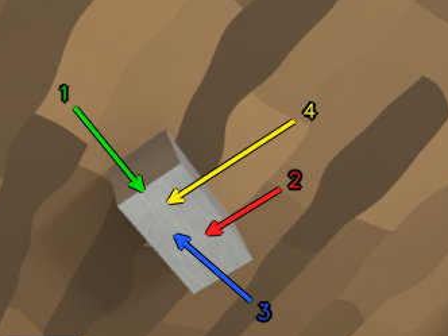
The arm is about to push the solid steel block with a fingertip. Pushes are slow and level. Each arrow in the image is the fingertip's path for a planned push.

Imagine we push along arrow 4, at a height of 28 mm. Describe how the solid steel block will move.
It slides, and turns counterclockwise by about 30° (seen from above).

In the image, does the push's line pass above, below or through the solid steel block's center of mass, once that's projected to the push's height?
Above it

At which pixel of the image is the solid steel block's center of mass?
(179, 212)

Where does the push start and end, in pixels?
From (293, 121) to (170, 201)
